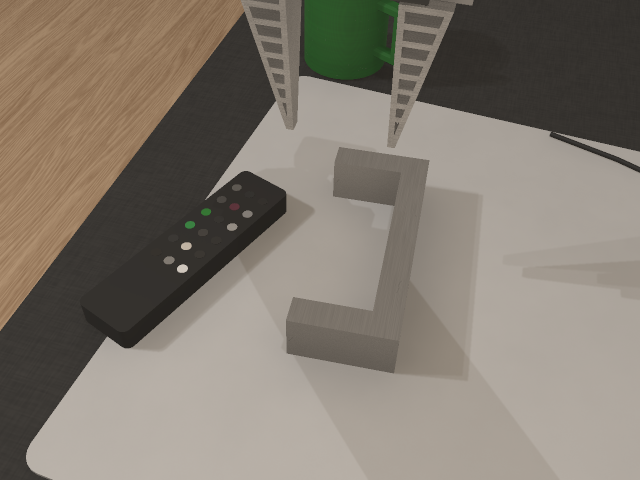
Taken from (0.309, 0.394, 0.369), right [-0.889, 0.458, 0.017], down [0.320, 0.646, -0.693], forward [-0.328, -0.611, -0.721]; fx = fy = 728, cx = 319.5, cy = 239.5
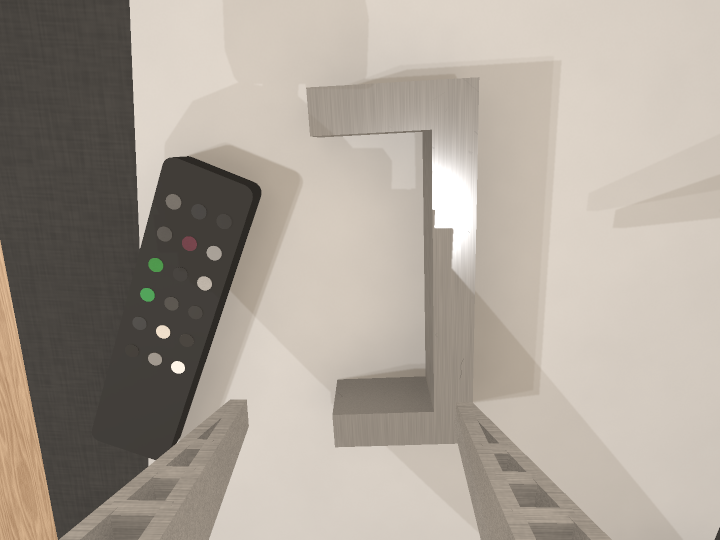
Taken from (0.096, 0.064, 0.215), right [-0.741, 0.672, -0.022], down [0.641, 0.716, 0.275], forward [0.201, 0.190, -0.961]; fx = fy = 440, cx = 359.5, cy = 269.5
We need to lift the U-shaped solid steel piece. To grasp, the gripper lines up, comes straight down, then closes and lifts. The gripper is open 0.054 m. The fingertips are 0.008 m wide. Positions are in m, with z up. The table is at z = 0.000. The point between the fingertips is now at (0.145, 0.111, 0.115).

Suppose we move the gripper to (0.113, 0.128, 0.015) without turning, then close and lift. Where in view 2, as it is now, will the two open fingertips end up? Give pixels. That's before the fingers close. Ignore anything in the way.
(377, 272) and (492, 273)

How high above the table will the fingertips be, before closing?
0.015 m

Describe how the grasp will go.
It's held firmly, and lifts cleanly.
